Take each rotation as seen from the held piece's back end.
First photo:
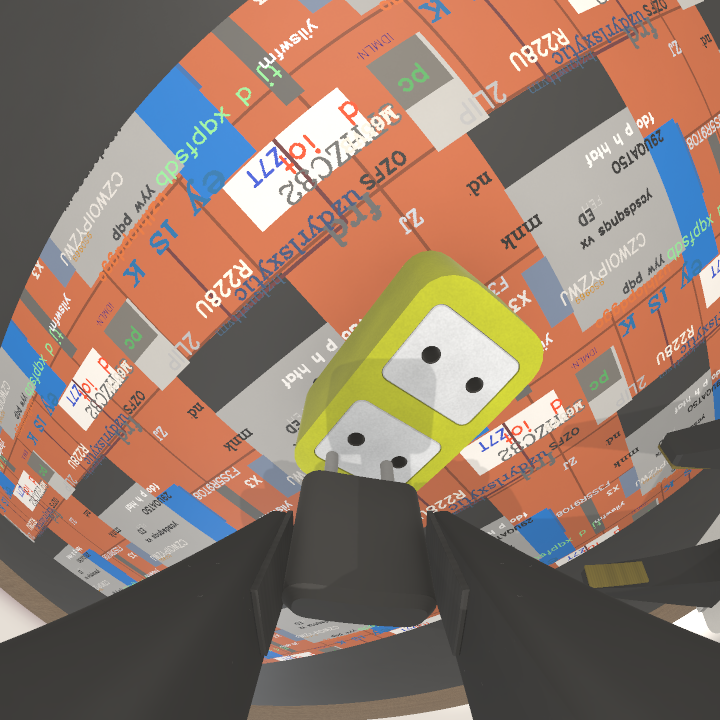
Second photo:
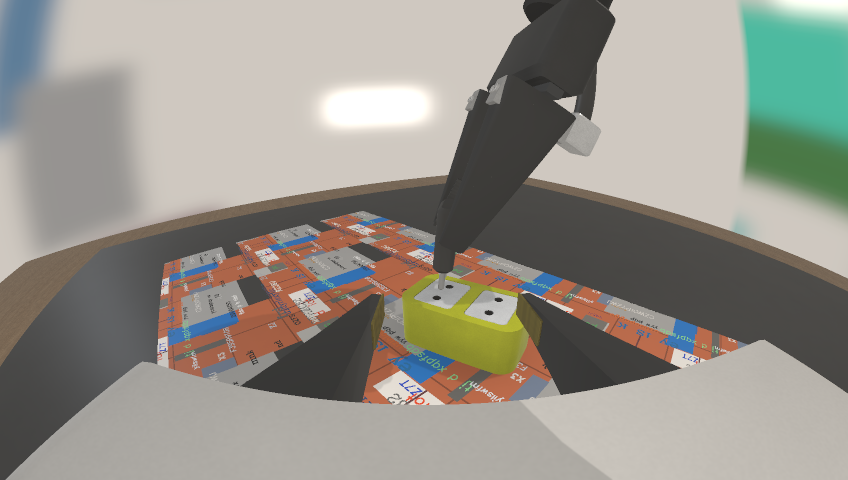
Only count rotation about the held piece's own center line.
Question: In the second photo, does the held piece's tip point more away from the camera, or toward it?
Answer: away

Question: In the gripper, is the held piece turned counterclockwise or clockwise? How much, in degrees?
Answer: 12° clockwise

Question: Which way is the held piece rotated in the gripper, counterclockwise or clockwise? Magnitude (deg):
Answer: 12° clockwise
